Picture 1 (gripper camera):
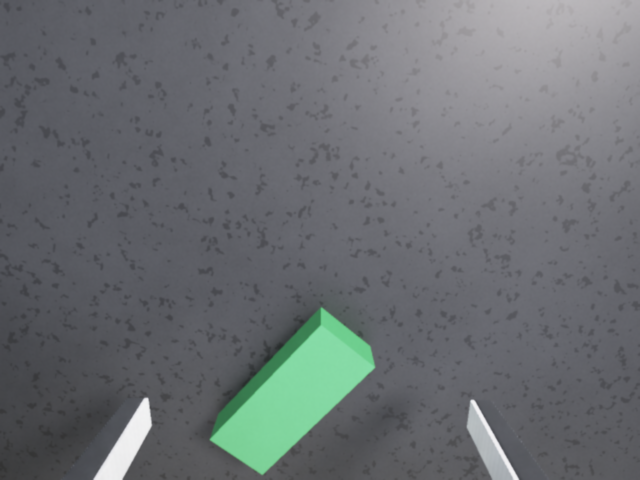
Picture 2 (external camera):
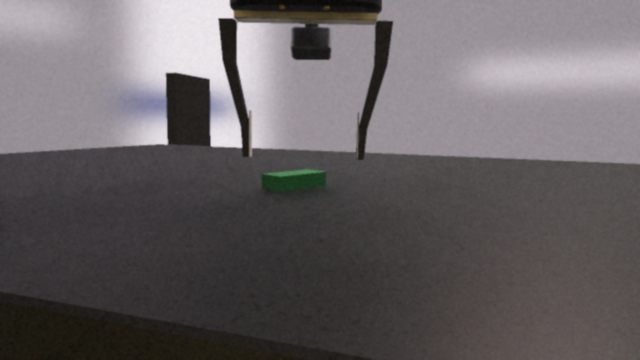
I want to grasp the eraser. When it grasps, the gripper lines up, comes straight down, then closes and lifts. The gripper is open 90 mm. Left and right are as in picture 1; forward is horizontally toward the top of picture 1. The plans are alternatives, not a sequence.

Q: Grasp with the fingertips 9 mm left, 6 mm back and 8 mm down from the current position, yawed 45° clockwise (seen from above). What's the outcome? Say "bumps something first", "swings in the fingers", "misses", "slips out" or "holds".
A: misses

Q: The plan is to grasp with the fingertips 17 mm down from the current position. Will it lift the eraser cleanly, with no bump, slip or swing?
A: Yes.

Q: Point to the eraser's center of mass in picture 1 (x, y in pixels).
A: [291, 392]

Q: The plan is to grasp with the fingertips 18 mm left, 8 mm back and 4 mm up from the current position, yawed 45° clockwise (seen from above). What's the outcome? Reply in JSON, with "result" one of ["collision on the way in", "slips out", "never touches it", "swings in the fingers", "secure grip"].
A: {"result": "never touches it"}

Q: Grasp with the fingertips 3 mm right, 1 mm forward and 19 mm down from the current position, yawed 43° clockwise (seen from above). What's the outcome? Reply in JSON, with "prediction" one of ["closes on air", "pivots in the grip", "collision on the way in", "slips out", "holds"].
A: {"prediction": "holds"}

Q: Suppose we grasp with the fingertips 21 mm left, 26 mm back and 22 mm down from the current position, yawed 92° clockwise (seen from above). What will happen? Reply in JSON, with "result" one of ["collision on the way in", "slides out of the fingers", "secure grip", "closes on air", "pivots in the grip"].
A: {"result": "slides out of the fingers"}

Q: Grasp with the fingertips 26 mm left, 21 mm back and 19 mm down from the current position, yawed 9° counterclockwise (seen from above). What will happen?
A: It slips out as the fingers close.

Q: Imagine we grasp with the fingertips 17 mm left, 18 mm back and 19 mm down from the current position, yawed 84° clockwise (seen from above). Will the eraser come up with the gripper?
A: Yes.

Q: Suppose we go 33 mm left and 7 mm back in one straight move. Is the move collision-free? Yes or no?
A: Yes
